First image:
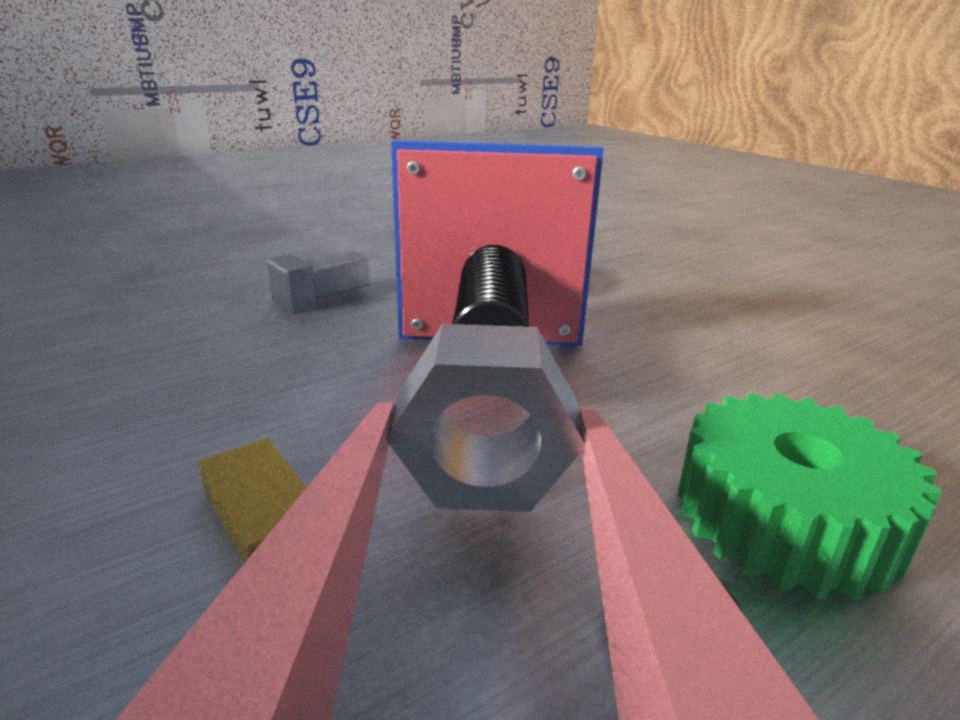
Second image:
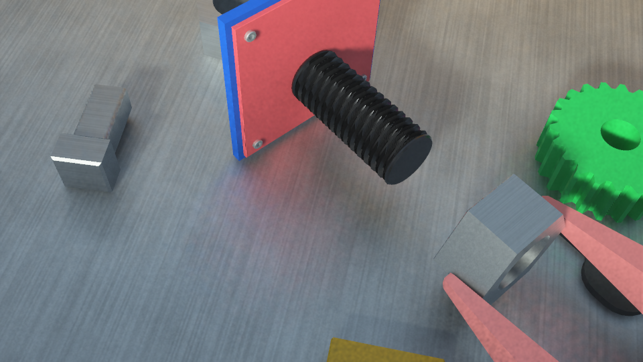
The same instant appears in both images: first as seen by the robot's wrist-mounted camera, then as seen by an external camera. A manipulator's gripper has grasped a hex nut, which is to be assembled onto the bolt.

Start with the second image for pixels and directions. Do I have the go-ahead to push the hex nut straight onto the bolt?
Yes. It's lined up and straight, so slide it straight on.
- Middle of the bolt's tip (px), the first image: (490, 338)
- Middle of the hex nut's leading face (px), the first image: (487, 395)
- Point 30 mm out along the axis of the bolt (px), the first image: (487, 389)
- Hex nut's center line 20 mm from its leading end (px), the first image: (485, 441)
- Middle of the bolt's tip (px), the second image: (410, 161)
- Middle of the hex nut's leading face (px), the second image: (477, 222)
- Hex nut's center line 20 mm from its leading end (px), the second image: (522, 262)
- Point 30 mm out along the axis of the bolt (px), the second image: (471, 216)
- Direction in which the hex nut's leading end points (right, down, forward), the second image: [-0.65, -0.64, 0.41]
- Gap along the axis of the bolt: 33.0 mm
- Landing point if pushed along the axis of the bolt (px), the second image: (410, 161)
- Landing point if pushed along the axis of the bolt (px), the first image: (490, 338)
